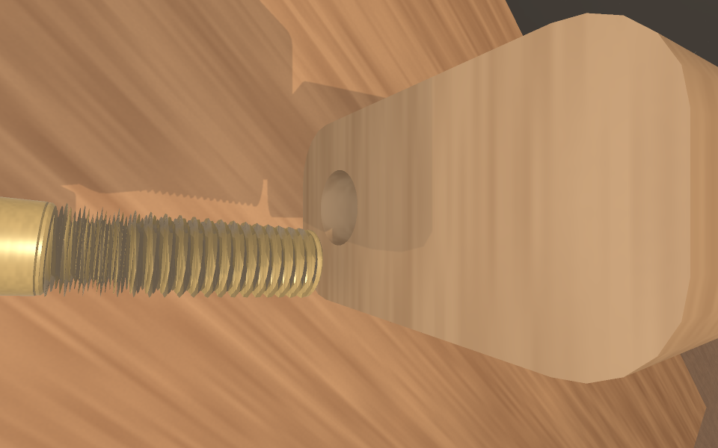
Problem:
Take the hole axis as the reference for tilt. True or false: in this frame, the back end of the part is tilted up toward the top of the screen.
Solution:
True
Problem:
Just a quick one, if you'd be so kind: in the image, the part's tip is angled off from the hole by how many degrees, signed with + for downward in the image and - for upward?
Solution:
+6°
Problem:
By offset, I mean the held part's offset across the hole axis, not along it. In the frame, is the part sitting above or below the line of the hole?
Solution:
Below
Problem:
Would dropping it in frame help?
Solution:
No
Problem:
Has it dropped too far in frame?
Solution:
Yes
